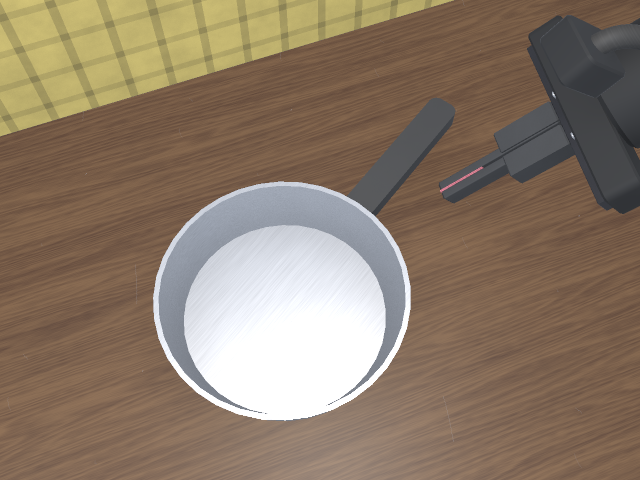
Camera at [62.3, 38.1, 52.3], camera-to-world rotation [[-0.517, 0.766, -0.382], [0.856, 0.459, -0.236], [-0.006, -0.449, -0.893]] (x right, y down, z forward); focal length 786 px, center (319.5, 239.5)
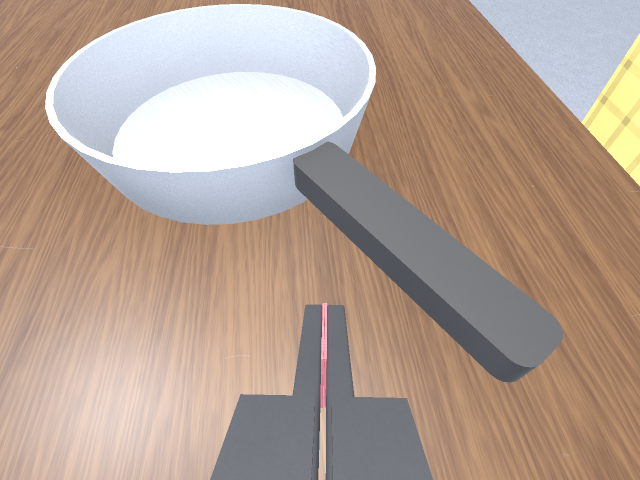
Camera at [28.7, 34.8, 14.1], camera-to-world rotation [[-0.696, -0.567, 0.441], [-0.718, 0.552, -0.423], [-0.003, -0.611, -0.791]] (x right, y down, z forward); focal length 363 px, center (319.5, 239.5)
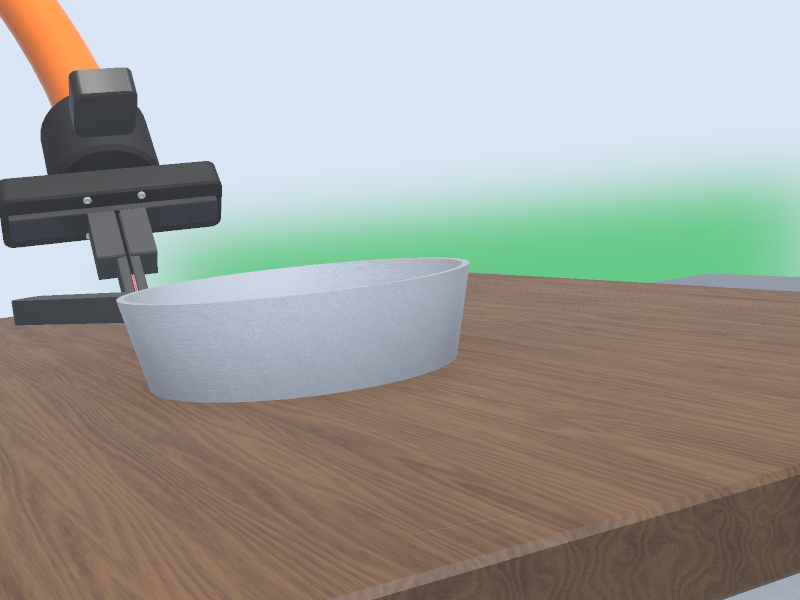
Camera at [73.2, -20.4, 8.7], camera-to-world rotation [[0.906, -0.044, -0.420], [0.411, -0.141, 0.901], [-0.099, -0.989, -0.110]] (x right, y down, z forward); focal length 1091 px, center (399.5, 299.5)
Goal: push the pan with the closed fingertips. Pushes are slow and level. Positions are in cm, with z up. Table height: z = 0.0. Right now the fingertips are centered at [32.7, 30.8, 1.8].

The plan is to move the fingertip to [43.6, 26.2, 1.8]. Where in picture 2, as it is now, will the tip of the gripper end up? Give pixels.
[244, 137]

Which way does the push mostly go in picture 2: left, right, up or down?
up

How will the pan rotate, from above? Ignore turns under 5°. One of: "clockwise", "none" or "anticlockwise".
none
